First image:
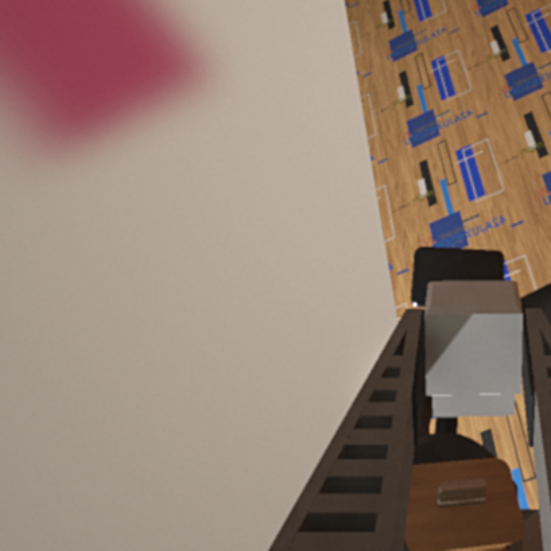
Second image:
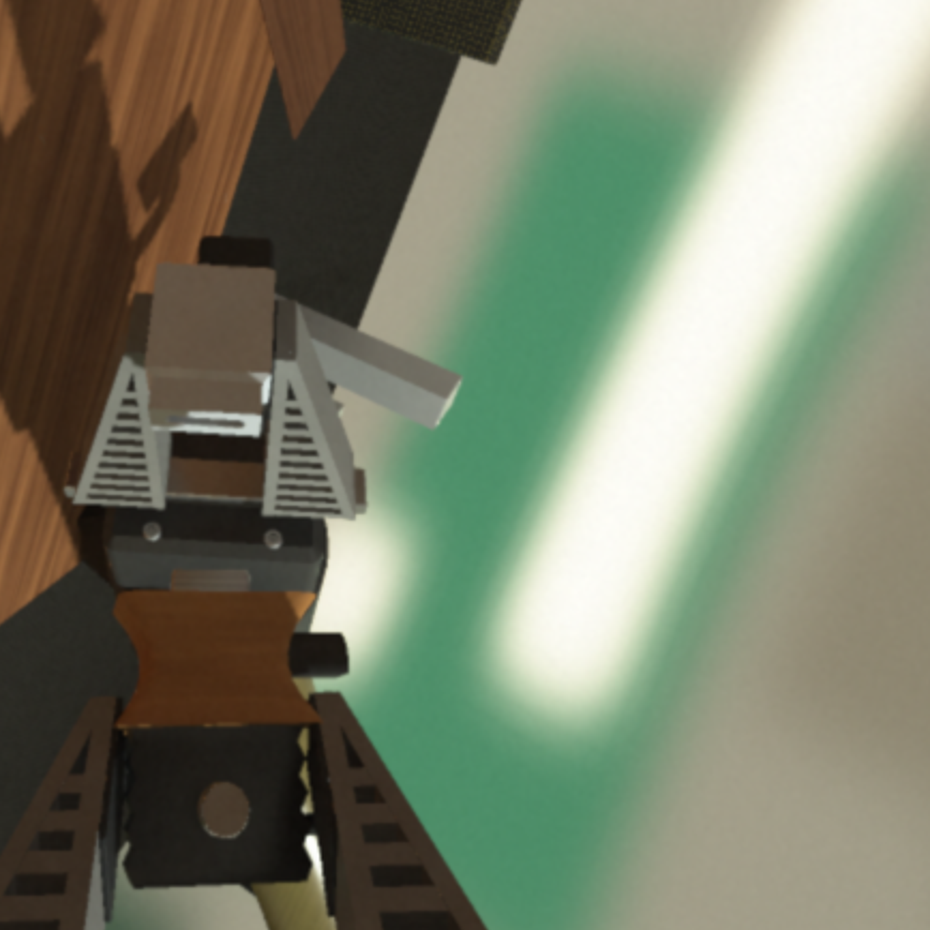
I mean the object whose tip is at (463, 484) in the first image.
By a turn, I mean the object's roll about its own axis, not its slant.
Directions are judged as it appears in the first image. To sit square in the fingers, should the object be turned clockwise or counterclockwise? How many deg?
clockwise, 9°
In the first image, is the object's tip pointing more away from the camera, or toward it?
toward
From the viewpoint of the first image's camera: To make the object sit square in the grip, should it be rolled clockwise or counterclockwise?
clockwise
